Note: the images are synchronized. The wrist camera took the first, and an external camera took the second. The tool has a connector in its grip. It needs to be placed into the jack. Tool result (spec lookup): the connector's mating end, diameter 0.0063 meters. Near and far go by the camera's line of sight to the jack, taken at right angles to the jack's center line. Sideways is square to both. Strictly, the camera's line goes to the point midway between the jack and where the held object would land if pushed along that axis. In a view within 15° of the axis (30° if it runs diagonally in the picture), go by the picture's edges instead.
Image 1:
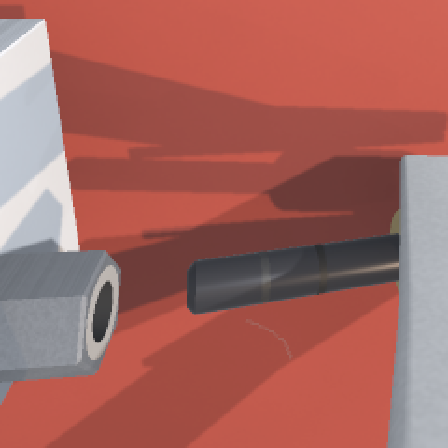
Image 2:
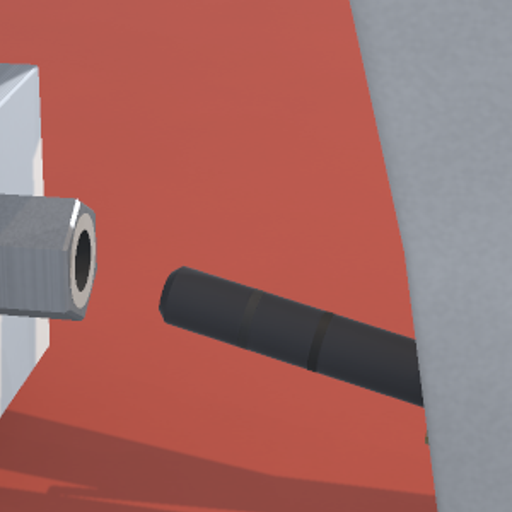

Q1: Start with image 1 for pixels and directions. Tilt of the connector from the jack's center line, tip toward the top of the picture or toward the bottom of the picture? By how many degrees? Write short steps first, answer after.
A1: Tip at [186, 288]
20 mm back along its center line: [339, 265]
If it were straight, that would be at [344, 279]
The difference has a component of 15.0 px toward the top of the picture
At about 8.07 px/mm, that's 15.0 / 8.07 = 1.9 mm
Its back end leans asin(1.9 / 20) = 5° that way, so its tip points toward the bottom of the picture
So: Down, 5 deg

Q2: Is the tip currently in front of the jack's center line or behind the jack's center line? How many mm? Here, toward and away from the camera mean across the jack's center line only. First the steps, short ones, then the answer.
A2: Image 1: tip at [186, 288], jack at [103, 311]
Image 2: tip at [166, 291], jack at [82, 260]
Let g be the gap along the axis, d the offset away from image 1's camera, and s the offset downward in image 1
s ≈ -2.0 mm
In image 1 it looks 9.2 mm out along the axis: 0.96 g + 0.29 d = 9.2
In image 2 it looks 2.6 mm across the axis (down is positive): 0.92 d - 0.39 s = 2.6
Solving: g = 9.0 mm, d = 2.0 mm
So: Behind, 2.0 mm

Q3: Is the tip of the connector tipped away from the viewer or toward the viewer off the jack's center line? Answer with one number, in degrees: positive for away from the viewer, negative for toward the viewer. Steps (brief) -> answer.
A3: If it were straight, the connector would be seen about 79° from end-on
It's seen about 91° from end-on
Its back end leans 91 - 79 = 12° away from the viewer, so its tip points toward the viewer
So: -12
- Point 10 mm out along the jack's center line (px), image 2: [175, 267]
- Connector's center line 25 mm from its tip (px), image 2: [397, 366]
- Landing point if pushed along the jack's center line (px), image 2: [83, 285]
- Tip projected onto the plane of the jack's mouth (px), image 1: [111, 292]

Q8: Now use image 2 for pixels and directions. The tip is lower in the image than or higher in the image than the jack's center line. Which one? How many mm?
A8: Lower, 2.6 mm

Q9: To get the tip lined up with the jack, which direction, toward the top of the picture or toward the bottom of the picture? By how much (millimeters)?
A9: Up, 2.6 mm

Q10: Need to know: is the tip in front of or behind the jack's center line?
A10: Behind

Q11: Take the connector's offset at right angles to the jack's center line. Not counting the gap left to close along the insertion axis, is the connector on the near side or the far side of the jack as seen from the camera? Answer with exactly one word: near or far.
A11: far
